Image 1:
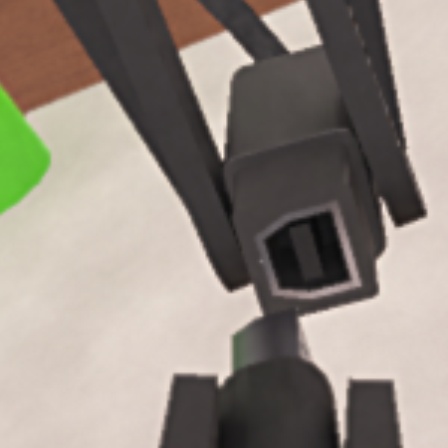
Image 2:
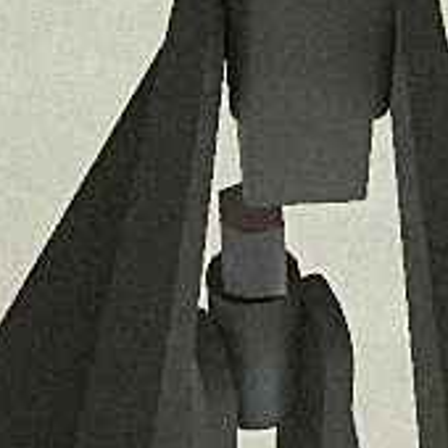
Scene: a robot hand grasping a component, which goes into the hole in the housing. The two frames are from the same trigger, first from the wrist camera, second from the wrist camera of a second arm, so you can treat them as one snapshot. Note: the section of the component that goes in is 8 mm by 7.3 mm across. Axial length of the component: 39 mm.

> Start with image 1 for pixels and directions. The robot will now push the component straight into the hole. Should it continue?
Not yet. Shift the component 4 mm right and 5 mm to the near side. Then guide it straight in.
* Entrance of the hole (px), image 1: (306, 254)
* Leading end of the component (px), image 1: (272, 349)
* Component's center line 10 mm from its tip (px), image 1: (275, 393)
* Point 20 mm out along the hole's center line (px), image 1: (308, 336)
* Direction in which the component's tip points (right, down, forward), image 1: [-0.02, -0.47, 0.88]
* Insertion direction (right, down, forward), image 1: [0.01, -0.48, 0.88]
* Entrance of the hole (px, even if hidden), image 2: (299, 157)
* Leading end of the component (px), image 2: (250, 204)
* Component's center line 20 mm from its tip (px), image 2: (254, 314)
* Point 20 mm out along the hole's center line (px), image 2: (294, 277)
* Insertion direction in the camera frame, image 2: [0.03, -0.78, -0.63]
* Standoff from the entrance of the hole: 12 mm
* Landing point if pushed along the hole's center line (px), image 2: (251, 131)
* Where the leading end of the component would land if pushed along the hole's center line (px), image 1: (273, 301)
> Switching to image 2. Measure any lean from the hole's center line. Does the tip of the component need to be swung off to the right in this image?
Yes.
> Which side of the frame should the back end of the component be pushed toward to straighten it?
Left
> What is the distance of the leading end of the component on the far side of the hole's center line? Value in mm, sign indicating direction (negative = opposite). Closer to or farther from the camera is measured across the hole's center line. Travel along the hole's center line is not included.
4
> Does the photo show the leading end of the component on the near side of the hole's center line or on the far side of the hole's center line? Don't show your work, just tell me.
Far side
